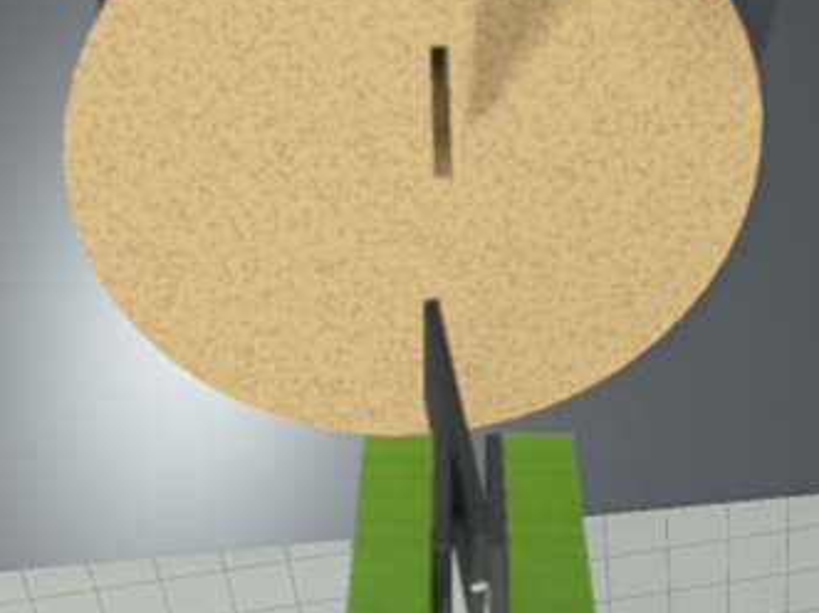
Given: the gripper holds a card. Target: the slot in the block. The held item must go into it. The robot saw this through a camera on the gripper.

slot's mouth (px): [441, 113]
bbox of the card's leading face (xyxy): [422, 296, 438, 396]
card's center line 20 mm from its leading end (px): [459, 485]
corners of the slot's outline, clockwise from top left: [430, 47], [448, 46], [452, 176], [435, 178]
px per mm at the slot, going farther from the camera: 5.2
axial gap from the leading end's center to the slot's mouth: 32.3 mm
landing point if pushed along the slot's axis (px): [418, 212]

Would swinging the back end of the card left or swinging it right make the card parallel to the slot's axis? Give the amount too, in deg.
6° left

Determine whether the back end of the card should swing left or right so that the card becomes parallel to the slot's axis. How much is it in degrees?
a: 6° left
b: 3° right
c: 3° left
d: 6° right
a

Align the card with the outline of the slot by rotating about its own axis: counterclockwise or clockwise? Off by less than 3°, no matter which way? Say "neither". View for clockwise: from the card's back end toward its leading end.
neither

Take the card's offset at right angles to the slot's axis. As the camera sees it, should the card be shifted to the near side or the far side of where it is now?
the near side

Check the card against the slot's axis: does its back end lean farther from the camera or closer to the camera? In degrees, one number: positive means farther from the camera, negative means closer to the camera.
15
